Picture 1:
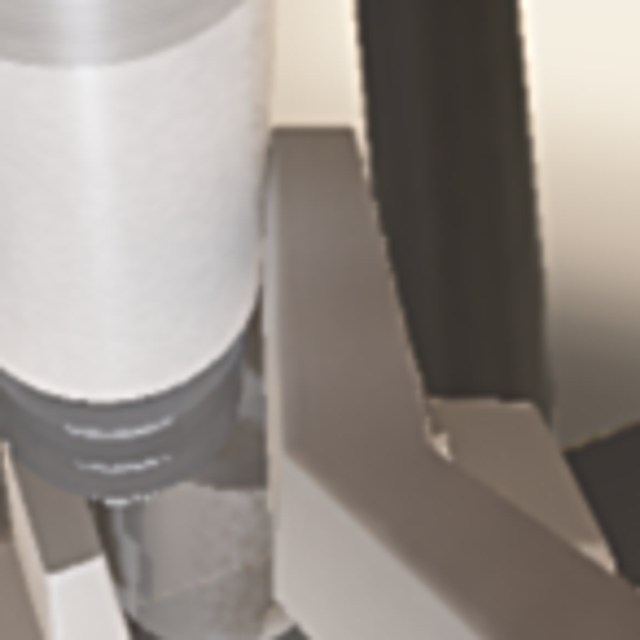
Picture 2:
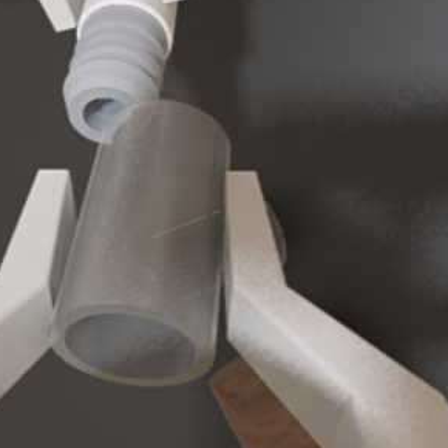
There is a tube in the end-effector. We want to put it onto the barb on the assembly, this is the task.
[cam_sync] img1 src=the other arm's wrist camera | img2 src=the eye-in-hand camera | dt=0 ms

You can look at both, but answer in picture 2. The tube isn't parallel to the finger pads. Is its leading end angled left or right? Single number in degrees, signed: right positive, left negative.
6
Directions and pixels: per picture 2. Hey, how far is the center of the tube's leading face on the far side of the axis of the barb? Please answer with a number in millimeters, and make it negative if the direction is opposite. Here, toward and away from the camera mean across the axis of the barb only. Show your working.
Picture 2: leading end at (166, 146), barb at (107, 116)
Picture 1: leading end at (241, 348), barb at (119, 410)
Let g be the gap along the axis, d the offset away from picture 2's camera, and s the offset to the right in picture 2
s ≈ 9.7 mm
In picture 2 it looks 2.5 mm out along the axis: 0.69 g + 0.72 d - 0.05 s = 2.5
In picture 1 it looks -3.3 mm out along the axis: 0.41 g - 0.84 d - 0.36 s = -3.3
Solving: g = 3.0 mm, d = 1.2 mm
Answer: 1.2
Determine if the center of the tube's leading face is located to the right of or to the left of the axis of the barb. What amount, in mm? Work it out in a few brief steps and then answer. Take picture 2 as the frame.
Leading end at (166, 146), barb at (107, 116)
Gap along the axis ≈ 3.0 mm
Pushed straight on, it lands at (167, 133)
Its miss has a component of 62.2 px right
Scale that way ≈ 6.45 px/mm
Offset = 62.2 / 6.45 = 9.6 mm
Answer: 9.6 mm right
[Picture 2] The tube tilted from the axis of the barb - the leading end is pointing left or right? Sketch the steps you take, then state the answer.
Leading end at (166, 146)
30 mm back along its center line: (134, 323)
If it were straight, that would be at (144, 323)
The difference has a component of 9.3 px left
At about 8.26 px/mm, that's 9.3 / 8.26 = 1.1 mm
Its back end leans asin(1.1 / 30) = 2° that way, so its leading end points right
Answer: Right
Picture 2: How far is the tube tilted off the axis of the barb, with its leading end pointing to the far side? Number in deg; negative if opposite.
-1
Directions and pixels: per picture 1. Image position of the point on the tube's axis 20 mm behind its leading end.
(224, 466)
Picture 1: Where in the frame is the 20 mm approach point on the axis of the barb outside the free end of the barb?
(128, 524)
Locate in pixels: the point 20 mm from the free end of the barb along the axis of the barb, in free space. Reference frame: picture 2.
(84, 218)
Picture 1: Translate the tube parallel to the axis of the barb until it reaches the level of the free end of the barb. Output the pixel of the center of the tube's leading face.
(242, 328)
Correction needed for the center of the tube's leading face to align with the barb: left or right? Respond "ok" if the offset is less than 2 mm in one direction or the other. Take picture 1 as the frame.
Left
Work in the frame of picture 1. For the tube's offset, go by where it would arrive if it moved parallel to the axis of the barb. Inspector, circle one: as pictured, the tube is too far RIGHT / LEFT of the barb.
Right
